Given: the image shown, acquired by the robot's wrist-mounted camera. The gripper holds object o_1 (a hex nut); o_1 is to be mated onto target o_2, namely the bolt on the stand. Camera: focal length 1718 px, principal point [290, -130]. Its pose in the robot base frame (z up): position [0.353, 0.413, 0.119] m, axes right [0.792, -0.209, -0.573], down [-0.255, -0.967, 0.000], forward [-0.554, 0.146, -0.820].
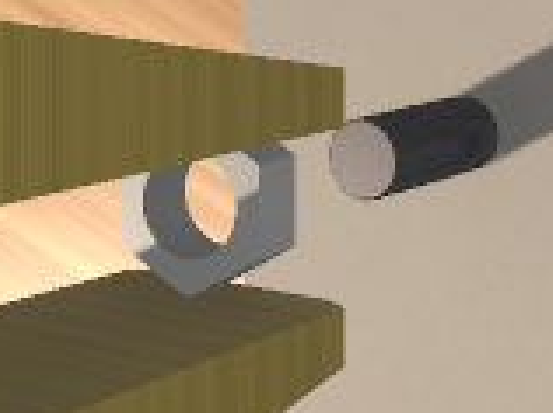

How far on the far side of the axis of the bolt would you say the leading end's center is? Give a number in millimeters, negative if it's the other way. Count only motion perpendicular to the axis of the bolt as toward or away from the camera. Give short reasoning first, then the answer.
Leading end at [230, 193], bolt at [362, 159]
Gap along the axis ≈ 15.4 mm
Pushed straight on, it lands at [361, 159]
Its miss has a component of 0.2 px further from the camera
Scale that way ≈ 11.86 px/mm
Offset = 0.2 / 11.86 = 0.0 mm
=> 0.0
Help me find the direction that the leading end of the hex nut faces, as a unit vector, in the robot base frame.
[-0.14, 0.01, -0.99]
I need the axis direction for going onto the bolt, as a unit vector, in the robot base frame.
[0.00, 0.00, -1.00]
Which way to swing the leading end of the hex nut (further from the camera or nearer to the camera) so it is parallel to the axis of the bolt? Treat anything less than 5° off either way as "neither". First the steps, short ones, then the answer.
If it were straight, the hex nut would be seen about 38° from end-on
It's seen about 30° from end-on
Its tail end leans 38 - 30 = 8° nearer to the camera, so its leading end points further from the camera
=> Nearer
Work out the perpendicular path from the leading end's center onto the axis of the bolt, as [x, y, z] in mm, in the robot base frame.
[0.0, 0.0, 0.0]
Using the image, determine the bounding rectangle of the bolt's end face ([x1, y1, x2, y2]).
[327, 118, 397, 200]
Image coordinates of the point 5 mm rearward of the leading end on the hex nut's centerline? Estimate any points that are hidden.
[189, 205]
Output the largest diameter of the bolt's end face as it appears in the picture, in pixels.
83
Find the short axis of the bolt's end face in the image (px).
68
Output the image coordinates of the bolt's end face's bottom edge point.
[372, 200]
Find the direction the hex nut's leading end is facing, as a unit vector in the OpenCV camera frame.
[0.46, 0.03, 0.89]
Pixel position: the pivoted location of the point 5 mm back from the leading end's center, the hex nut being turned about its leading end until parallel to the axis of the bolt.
[180, 206]
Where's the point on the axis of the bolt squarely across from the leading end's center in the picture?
[230, 193]
